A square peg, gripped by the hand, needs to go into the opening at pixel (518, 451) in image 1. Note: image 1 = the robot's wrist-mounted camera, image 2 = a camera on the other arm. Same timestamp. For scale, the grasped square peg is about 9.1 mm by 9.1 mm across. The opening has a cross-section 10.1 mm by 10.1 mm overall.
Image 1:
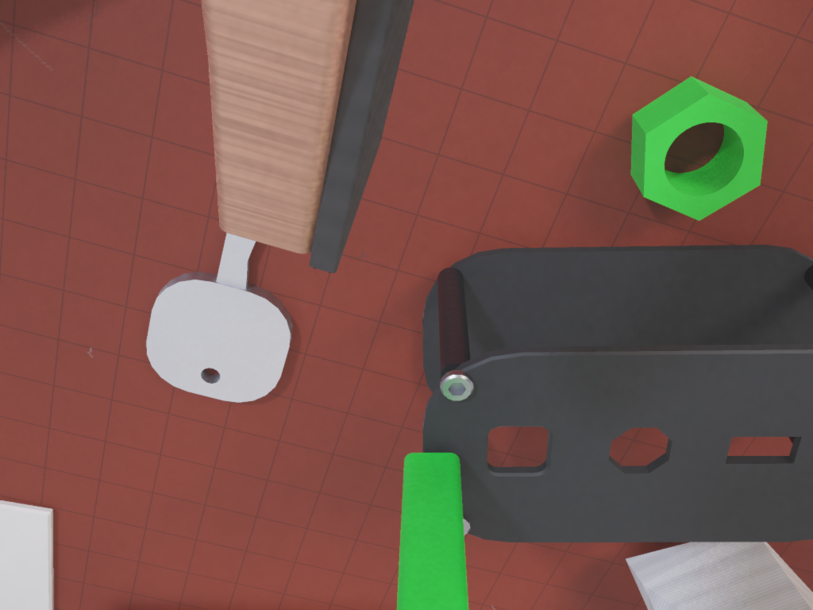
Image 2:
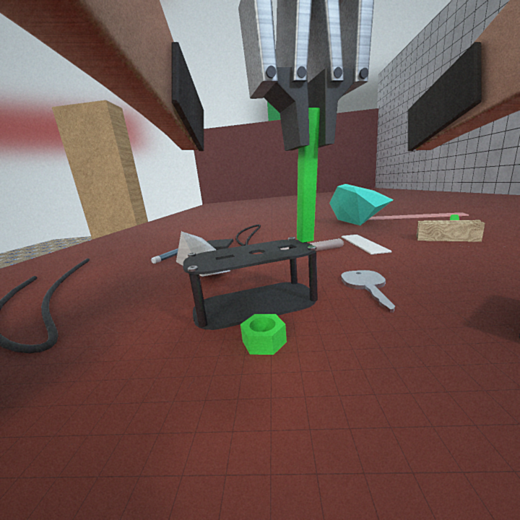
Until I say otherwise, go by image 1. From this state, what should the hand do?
Tilt the square peg's back end 8° away from the viewer, pivoting on its tip. Move the square peg 15 mm to the right and 2 mm toward the viewer. Then guide it straight in.
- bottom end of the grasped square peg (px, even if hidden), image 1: [432, 474]
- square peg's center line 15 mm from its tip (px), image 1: [432, 532]
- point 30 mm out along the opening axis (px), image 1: [540, 601]
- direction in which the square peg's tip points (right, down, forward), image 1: [0.03, -0.39, 0.92]
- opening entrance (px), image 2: [287, 246]
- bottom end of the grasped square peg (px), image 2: [305, 239]
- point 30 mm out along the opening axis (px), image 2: [283, 198]
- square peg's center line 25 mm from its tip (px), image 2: [306, 202]
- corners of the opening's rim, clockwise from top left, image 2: [276, 246], [291, 244], [297, 247], [282, 249]
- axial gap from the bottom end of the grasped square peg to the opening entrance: 2 mm
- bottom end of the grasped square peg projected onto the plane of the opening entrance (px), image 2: [305, 242]
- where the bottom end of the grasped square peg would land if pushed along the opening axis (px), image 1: [431, 467]
